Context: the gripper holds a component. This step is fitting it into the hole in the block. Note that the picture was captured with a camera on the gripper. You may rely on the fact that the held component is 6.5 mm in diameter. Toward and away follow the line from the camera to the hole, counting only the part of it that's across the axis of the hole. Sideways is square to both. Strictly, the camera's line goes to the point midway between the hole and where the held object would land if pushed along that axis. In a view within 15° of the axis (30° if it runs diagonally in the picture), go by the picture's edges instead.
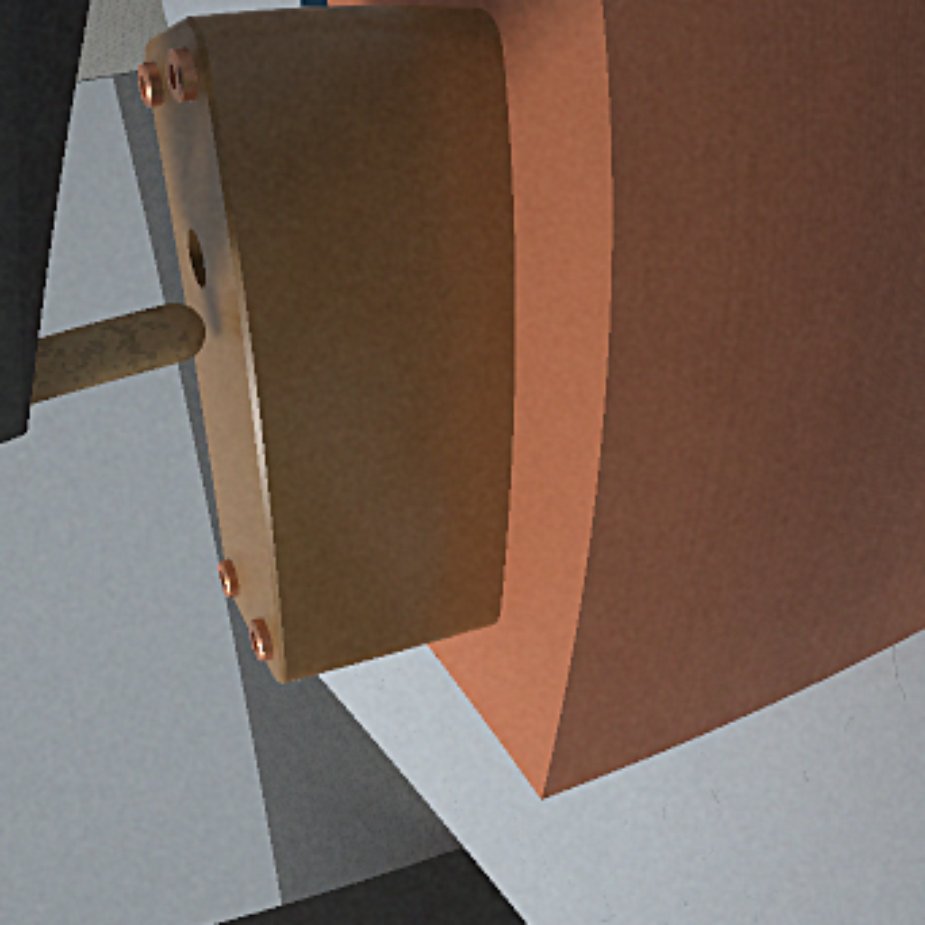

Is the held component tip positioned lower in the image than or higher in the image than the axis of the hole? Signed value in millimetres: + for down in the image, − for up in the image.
7.4
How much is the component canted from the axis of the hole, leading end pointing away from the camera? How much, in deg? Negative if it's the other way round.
2
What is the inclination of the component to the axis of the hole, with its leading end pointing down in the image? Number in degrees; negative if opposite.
-3
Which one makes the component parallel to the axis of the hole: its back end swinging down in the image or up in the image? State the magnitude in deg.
3° up
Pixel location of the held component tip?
(203, 325)
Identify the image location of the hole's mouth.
(196, 258)
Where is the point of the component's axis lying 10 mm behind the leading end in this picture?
(112, 349)
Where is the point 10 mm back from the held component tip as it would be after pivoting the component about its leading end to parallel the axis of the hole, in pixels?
(110, 345)
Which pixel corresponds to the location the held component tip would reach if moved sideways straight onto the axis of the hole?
(185, 260)
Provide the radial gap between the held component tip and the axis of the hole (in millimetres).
7.7
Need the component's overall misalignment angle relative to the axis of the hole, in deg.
3
